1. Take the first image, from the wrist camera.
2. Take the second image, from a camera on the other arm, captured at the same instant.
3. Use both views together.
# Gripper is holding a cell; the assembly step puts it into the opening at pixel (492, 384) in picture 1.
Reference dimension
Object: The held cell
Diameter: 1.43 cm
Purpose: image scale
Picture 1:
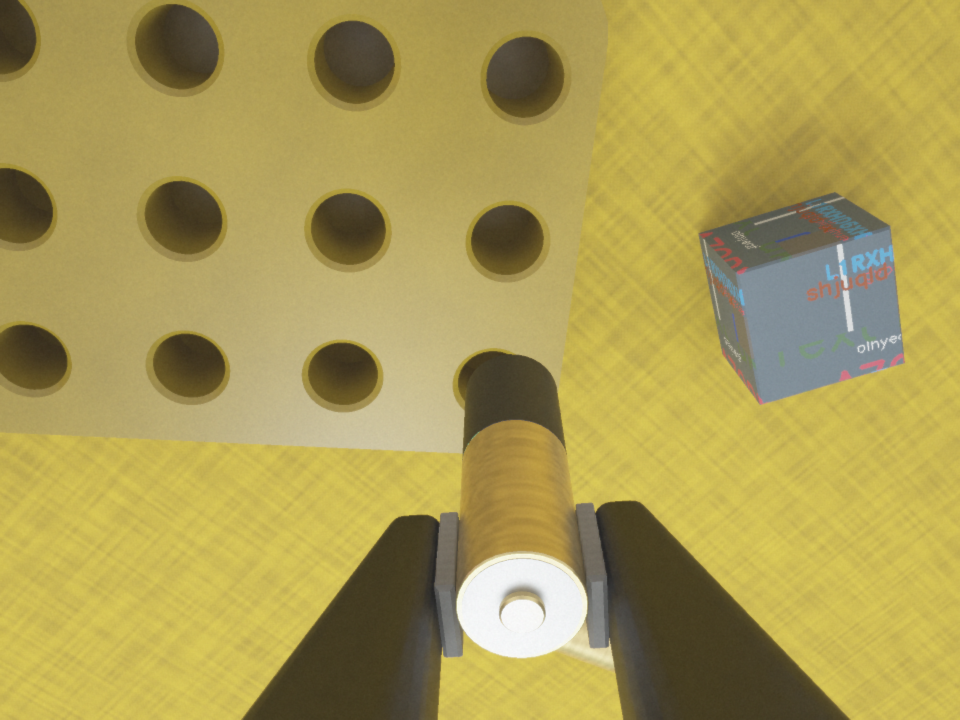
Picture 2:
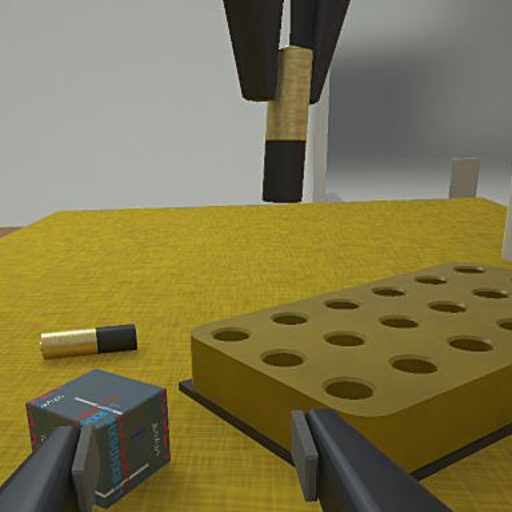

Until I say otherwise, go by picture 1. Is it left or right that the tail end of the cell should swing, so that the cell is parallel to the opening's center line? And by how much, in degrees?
Right, 4°
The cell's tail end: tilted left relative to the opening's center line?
Yes
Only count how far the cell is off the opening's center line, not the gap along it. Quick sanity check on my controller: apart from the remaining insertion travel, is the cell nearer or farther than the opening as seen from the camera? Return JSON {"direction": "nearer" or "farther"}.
{"direction": "nearer"}
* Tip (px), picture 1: (511, 394)
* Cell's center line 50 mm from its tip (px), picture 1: (522, 608)
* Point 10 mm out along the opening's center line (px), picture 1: (496, 405)
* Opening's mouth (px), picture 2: (231, 334)
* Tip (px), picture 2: (281, 201)
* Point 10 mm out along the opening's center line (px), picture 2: (230, 311)
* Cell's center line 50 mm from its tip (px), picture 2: (291, 50)
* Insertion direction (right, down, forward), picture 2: [0.05, 0.94, 0.33]
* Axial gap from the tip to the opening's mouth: 57.5 mm
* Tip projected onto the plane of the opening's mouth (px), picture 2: (280, 349)
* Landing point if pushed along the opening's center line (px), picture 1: (483, 271)
